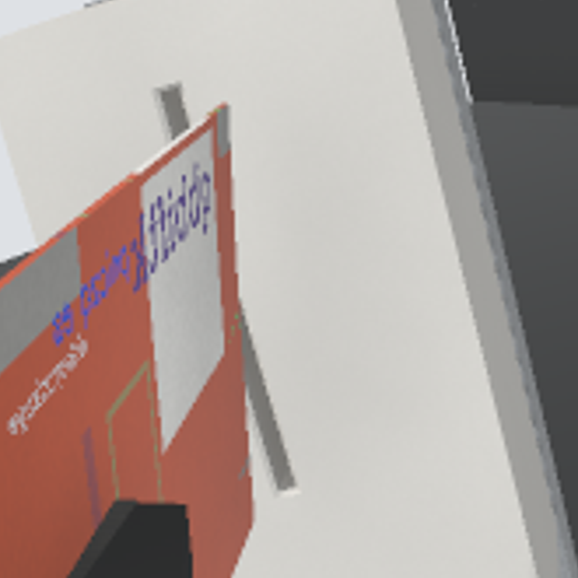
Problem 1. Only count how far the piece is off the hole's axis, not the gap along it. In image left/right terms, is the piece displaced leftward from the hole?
No
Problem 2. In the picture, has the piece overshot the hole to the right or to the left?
It has overshot to the right.
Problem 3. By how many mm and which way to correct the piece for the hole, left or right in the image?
2.8 mm left
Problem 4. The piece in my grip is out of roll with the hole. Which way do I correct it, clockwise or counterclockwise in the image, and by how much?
Counterclockwise, by 12.9°.
